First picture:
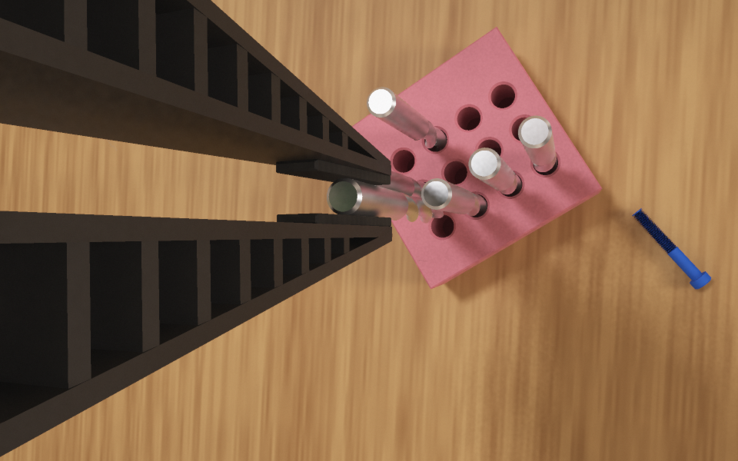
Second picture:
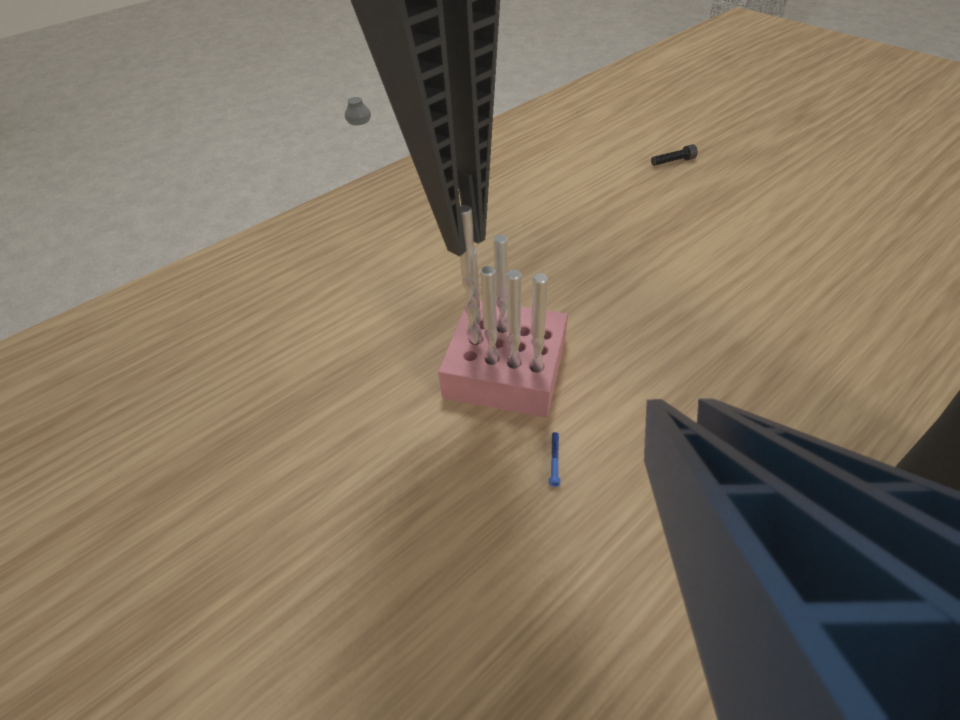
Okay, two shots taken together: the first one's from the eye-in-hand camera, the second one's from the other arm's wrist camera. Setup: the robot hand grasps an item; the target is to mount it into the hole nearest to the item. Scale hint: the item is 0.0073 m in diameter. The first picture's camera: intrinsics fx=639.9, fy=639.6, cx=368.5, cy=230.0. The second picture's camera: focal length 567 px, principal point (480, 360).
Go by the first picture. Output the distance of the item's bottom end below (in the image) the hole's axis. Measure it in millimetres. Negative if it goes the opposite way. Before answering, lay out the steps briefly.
Leading end at (432, 212), hole at (442, 226)
Gap along the axis ≈ 8.5 mm
Pushed straight in, it lands at (438, 213)
Its miss has a component of 12.6 px toward the top of the picture
Scale that way ≈ 3.01 px/mm
Offset = 12.6 / 3.01 = 4.2 mm
Answer: -4.2
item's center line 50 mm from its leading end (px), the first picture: (392, 205)
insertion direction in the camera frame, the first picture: [0.30, 0.01, 0.95]
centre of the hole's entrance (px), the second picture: (470, 355)
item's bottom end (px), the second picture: (472, 339)
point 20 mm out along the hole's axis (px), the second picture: (467, 330)
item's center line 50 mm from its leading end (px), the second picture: (468, 271)
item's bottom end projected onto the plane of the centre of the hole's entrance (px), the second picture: (473, 349)
